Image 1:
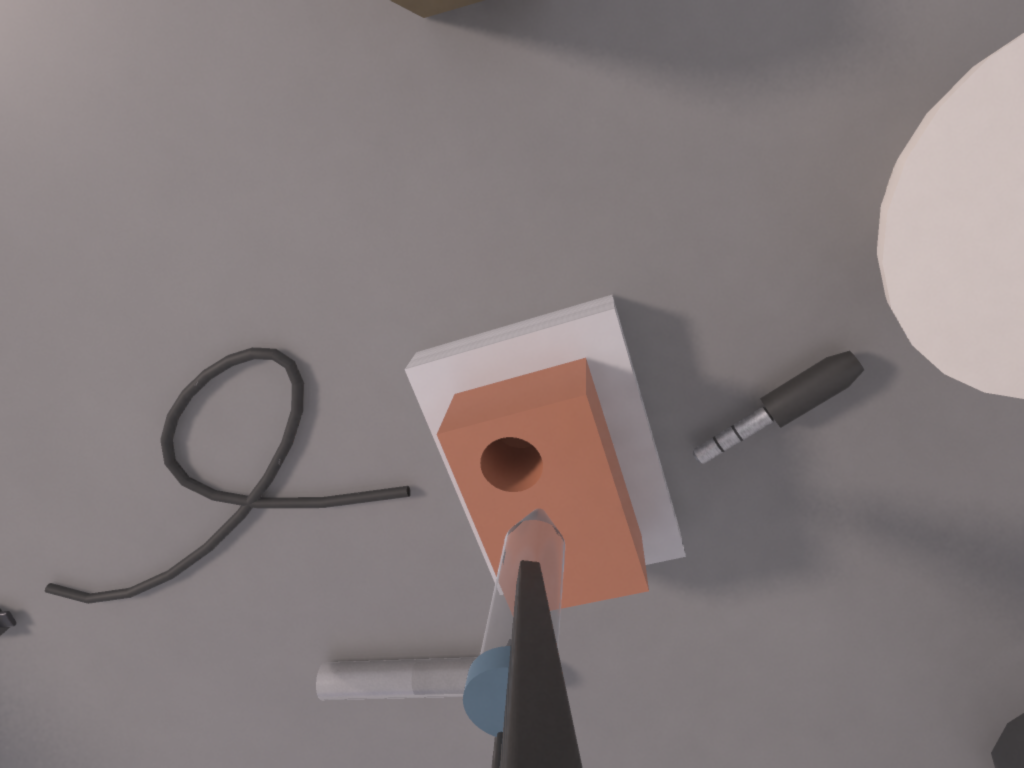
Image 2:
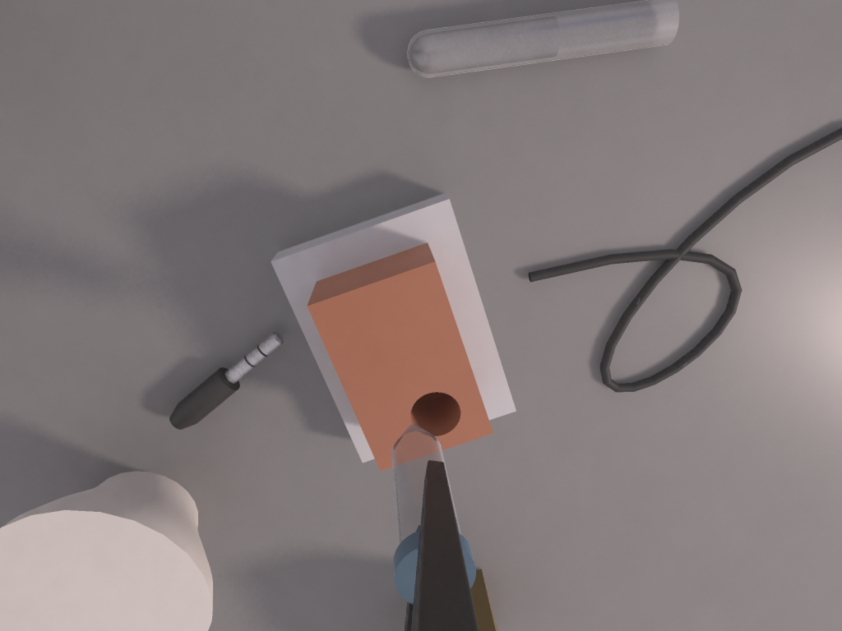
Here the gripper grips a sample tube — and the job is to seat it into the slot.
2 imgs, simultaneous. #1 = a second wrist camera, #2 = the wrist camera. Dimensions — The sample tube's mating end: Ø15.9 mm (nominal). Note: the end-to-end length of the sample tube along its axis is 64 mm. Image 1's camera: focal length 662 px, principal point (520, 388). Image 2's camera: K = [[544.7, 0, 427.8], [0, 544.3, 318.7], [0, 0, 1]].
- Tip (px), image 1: (539, 514)
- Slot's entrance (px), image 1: (511, 465)
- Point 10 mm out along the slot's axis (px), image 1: (508, 482)
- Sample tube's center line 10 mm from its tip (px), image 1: (536, 535)
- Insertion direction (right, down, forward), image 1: [0.09, -0.40, 0.91]
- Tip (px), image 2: (413, 428)
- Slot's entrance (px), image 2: (435, 414)
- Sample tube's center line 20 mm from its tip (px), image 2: (418, 463)
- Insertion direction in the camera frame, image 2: [-0.09, -0.35, 0.93]
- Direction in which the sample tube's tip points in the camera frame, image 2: [-0.11, -0.35, 0.93]
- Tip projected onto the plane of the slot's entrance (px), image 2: (410, 403)
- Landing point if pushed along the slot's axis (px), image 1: (542, 481)
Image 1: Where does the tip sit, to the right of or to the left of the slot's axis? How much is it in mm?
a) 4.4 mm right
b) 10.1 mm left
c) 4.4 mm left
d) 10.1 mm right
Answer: d
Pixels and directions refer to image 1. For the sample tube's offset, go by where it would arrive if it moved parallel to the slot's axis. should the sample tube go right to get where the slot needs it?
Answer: no
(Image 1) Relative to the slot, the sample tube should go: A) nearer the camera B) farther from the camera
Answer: A
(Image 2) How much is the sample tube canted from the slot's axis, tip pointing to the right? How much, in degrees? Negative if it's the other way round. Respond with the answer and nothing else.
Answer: -1
